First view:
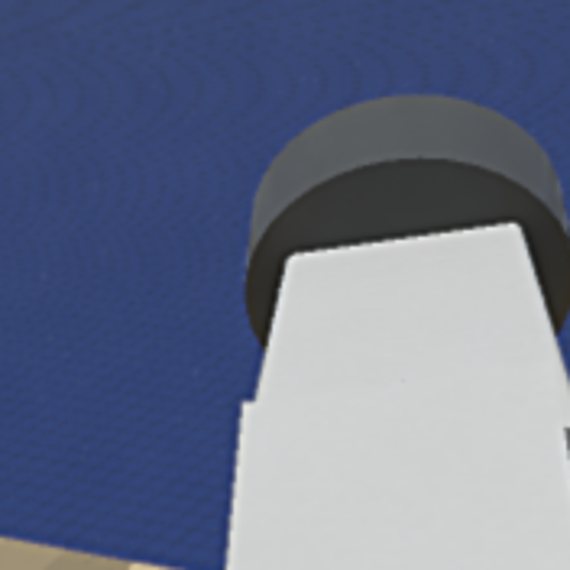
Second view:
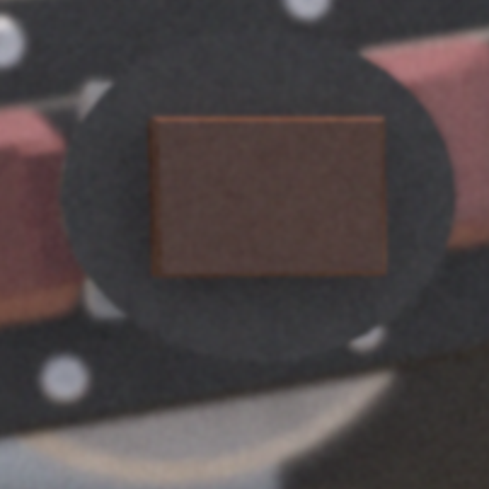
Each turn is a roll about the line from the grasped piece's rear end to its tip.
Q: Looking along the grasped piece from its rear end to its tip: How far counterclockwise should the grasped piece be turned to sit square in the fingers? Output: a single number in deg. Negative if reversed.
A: -8.8

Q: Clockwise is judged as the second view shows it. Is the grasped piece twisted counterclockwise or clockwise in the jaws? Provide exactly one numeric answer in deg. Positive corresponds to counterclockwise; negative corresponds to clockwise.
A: -8.8

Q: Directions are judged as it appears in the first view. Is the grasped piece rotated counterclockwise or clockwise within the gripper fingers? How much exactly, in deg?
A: counterclockwise, 8.8°
